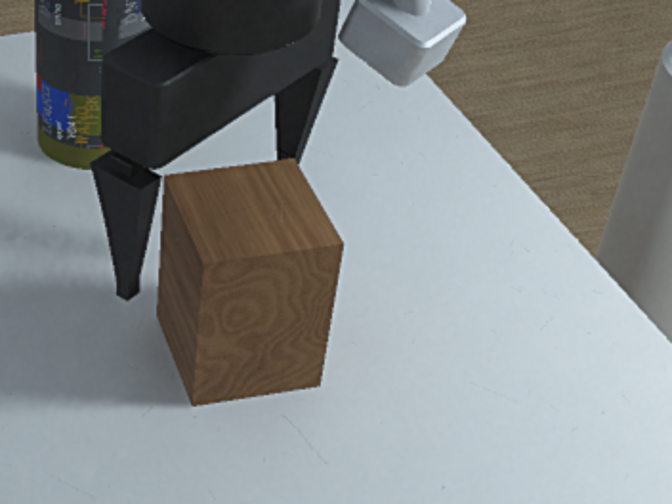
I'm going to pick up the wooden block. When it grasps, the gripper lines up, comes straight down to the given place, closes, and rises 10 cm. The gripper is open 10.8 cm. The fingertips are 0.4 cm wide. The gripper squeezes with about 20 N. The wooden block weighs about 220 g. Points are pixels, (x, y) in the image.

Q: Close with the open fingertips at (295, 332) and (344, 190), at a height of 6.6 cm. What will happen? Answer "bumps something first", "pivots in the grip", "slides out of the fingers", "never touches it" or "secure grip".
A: slides out of the fingers
